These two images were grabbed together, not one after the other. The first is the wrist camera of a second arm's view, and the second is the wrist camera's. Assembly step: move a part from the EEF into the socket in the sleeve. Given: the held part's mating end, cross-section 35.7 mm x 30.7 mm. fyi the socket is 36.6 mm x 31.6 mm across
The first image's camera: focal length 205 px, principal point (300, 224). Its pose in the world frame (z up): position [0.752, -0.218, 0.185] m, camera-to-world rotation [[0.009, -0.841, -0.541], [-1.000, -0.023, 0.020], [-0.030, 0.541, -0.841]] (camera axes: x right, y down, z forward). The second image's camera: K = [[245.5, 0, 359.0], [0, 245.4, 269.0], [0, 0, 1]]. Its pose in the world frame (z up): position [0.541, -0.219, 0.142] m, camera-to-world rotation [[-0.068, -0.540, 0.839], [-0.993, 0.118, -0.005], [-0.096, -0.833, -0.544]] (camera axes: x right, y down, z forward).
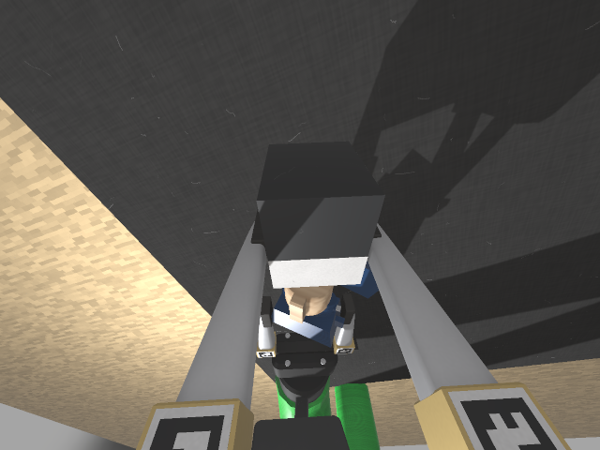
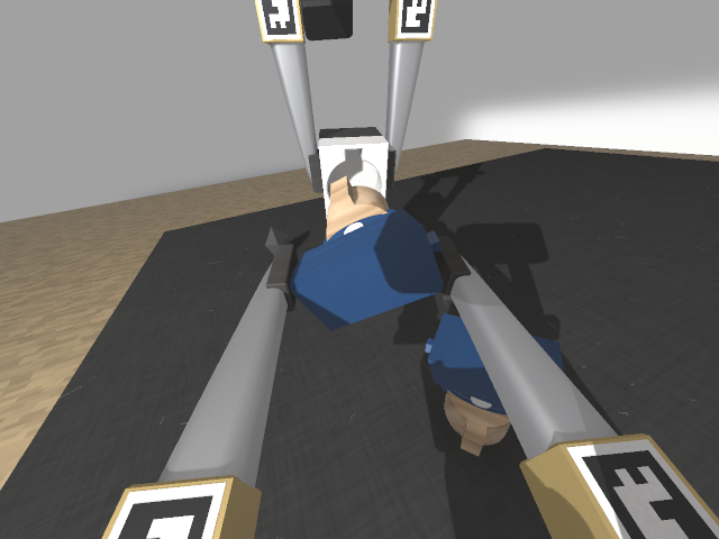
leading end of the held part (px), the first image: (309, 275)
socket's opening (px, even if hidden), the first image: (312, 246)
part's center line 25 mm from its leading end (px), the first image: (307, 296)
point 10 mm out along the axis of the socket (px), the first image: (311, 259)
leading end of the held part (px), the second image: (358, 214)
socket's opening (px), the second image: (355, 188)
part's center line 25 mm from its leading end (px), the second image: (362, 243)
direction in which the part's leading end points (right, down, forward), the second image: [-0.08, -0.66, 0.75]
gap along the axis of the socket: 27.1 mm
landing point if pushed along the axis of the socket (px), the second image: (353, 192)
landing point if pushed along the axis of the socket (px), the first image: (309, 243)

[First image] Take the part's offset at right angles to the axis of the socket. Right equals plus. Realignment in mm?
1.5 mm

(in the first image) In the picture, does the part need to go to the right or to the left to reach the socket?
It needs to go to the right.

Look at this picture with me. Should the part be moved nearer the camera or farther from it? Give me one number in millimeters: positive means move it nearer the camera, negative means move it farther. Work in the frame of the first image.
+2.2 mm

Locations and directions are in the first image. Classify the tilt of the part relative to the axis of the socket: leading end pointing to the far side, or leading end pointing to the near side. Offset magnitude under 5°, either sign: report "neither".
neither

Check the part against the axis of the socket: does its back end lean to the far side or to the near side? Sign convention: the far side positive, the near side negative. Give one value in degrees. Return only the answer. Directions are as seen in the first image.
1

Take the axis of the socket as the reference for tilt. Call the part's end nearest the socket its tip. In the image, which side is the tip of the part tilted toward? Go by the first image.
Right

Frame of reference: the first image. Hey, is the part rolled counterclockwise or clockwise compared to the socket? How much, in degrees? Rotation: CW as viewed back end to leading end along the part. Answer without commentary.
25° counterclockwise

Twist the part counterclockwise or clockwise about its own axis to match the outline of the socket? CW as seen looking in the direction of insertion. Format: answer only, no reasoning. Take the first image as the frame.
clockwise
